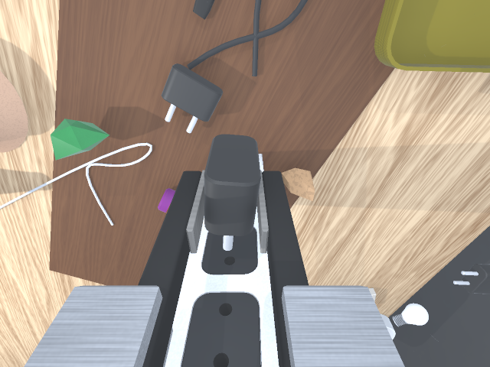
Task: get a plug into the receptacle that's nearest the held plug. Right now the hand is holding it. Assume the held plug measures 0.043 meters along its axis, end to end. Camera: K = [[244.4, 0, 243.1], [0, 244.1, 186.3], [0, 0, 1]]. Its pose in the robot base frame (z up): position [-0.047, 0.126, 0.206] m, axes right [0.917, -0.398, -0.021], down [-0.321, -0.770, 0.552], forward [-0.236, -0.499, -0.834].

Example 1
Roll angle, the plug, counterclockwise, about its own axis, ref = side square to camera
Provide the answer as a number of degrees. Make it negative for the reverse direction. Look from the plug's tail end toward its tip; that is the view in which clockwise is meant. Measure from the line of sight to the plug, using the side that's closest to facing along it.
0

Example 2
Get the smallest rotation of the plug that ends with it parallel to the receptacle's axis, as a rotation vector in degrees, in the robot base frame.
[-1, 1, 7]

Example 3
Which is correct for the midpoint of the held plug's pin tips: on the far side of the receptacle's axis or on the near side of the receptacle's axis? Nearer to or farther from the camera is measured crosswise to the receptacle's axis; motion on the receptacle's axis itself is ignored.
near side

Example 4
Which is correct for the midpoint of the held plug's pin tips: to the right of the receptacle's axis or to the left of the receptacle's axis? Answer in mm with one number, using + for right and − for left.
-0.4

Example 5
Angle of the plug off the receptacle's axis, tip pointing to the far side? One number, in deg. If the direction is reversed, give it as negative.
+3

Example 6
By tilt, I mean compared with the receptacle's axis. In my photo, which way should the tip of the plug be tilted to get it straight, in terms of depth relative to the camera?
Toward the camera

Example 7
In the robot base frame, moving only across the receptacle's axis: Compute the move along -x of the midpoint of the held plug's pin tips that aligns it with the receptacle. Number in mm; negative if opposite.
+0.2

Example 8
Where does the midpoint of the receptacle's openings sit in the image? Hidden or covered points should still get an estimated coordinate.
[230, 246]

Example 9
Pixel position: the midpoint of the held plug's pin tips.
[228, 232]

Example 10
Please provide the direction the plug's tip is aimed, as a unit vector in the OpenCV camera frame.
[-0.09, 0.81, 0.57]

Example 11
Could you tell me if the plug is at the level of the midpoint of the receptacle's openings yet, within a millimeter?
no

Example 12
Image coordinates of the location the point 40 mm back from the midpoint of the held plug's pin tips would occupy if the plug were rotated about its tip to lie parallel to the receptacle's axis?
[220, 159]

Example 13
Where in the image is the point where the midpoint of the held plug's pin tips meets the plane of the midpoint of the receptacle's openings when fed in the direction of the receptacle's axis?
[230, 252]
